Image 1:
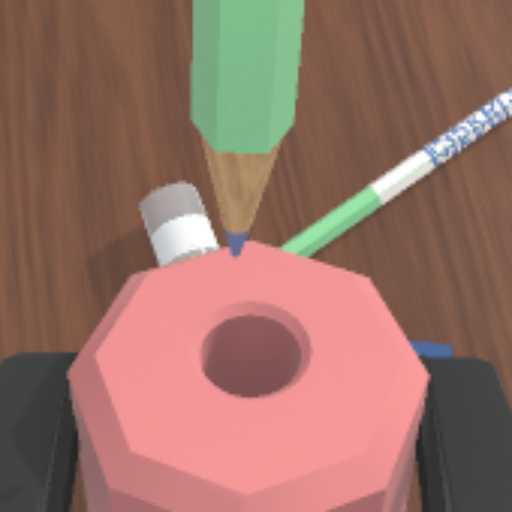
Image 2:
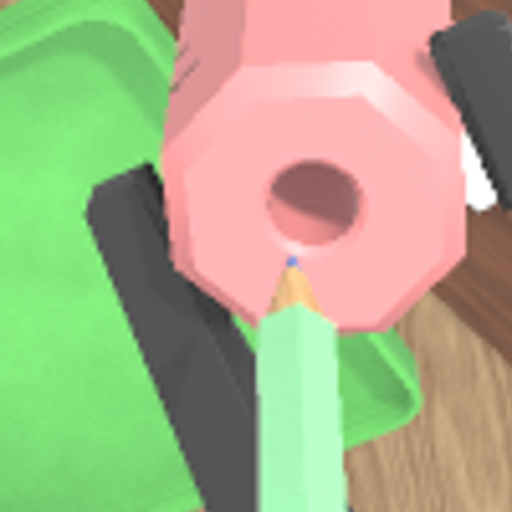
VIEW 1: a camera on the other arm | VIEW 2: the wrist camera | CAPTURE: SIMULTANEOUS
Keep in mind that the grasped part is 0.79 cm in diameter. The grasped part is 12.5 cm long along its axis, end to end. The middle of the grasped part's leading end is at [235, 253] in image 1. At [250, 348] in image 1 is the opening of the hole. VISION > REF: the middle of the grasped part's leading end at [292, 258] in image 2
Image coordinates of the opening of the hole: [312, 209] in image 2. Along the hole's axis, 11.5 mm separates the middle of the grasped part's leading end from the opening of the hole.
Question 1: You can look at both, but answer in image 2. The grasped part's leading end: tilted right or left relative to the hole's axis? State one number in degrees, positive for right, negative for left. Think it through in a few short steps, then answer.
Leading end at [292, 258]
30 mm back along its center line: [298, 427]
If it were straight, that would be at [285, 426]
The difference has a component of 13.5 px right
At about 11.59 px/mm, that's 13.5 / 11.59 = 1.2 mm
Its back end leans asin(1.2 / 30) = 2° that way, so its leading end points left
Answer: -2

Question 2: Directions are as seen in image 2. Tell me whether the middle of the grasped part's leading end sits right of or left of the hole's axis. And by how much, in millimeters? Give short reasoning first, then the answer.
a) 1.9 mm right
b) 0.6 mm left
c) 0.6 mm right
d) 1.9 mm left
Leading end at [292, 258], hole at [312, 209]
Gap along the axis ≈ 11.5 mm
Pushed straight in, it lands at [294, 203]
Its miss has a component of 18.2 px left
Scale that way ≈ 9.8 px/mm
Offset = 18.2 / 9.8 = 1.9 mm
Answer: d

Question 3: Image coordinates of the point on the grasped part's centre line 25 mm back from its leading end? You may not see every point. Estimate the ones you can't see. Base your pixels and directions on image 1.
[247, 25]

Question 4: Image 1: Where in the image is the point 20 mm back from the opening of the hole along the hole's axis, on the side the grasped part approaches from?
[252, 194]

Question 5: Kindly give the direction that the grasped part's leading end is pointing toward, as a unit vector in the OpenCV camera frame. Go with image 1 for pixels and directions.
[-0.06, 0.73, 0.68]

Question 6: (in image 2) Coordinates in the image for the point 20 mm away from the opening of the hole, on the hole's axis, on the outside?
[309, 307]

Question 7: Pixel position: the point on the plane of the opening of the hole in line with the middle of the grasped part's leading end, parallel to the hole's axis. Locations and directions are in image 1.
[235, 337]
